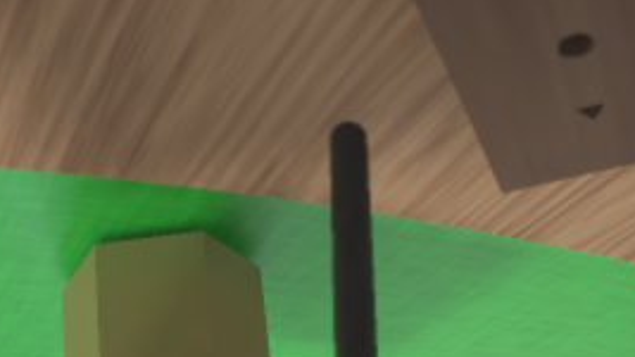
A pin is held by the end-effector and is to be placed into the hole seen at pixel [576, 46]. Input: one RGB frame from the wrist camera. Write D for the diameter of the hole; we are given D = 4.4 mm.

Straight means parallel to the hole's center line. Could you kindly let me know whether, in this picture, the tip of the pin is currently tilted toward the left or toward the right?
The tip is tilted toward the right.
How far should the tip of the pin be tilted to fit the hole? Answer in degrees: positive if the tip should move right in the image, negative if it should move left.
-3.9°
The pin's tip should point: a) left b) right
a
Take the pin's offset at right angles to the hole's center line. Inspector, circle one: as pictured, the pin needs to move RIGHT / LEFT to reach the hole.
Right
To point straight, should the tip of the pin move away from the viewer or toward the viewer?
toward
